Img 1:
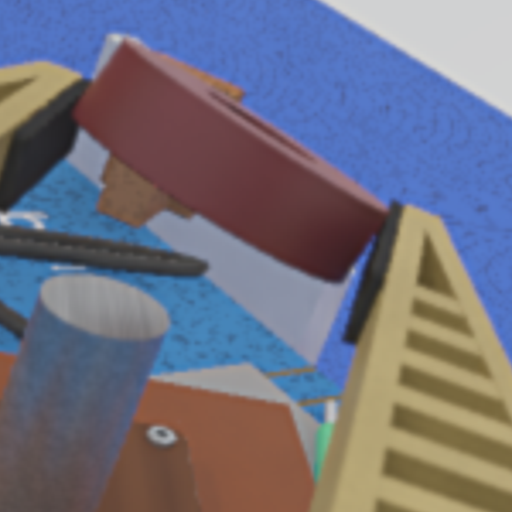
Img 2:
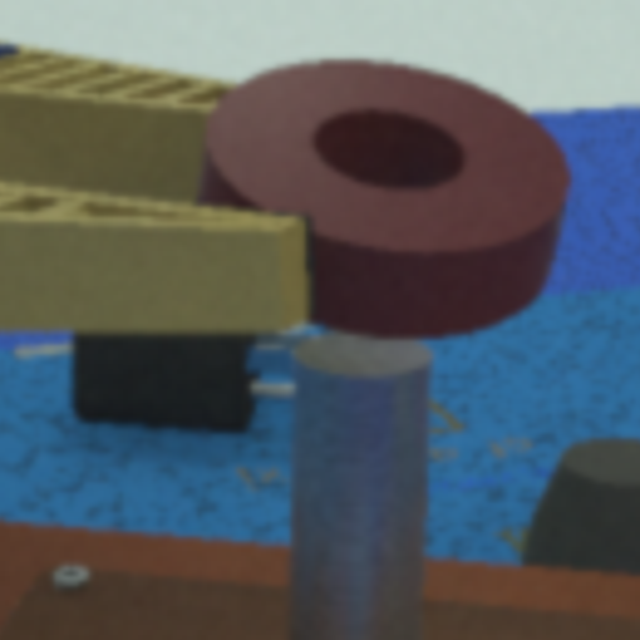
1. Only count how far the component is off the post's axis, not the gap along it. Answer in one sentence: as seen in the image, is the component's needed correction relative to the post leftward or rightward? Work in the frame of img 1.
Its needed correction is leftward.
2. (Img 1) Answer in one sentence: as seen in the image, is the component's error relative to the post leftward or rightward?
Its error is rightward.
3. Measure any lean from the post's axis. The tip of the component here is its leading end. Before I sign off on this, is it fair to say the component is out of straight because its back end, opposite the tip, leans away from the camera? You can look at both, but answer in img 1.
Yes
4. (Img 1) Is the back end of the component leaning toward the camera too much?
No
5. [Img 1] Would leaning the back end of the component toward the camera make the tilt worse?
No
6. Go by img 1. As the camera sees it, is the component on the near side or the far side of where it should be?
the far side
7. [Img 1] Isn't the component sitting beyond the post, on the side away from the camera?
Yes
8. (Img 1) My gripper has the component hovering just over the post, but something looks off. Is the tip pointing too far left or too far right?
Too far left.
